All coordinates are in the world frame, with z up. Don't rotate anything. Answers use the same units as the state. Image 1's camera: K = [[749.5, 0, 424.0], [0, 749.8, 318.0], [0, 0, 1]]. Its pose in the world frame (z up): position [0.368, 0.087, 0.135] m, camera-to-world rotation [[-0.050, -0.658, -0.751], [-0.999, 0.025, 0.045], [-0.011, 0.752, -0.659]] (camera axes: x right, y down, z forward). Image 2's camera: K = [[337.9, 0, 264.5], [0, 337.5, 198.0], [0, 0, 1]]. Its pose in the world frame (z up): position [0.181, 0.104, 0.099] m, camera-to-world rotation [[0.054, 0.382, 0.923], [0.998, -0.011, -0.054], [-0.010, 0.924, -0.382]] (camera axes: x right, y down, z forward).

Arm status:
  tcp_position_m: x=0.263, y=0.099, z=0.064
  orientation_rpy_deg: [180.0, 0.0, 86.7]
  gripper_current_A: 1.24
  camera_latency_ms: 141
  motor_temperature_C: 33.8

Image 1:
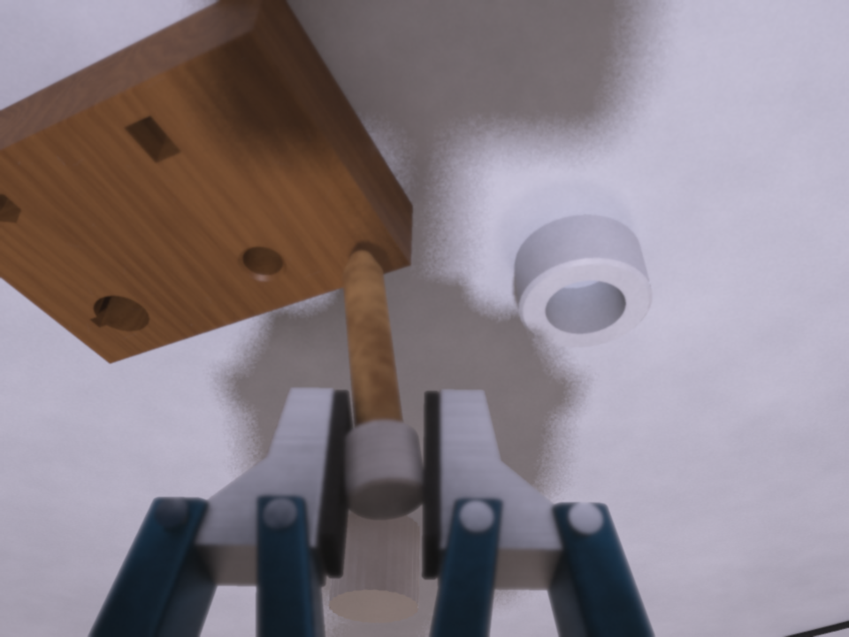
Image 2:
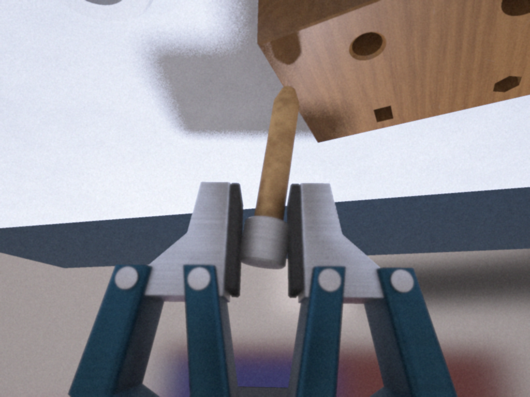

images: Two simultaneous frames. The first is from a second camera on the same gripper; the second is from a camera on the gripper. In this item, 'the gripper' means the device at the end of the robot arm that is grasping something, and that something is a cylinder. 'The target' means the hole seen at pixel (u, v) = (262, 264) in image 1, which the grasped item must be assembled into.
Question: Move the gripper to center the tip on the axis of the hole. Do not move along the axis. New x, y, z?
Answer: x=0.255, y=0.122, z=0.064
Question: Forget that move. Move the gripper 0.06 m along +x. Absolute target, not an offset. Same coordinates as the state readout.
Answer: x=0.323, y=0.099, z=0.064
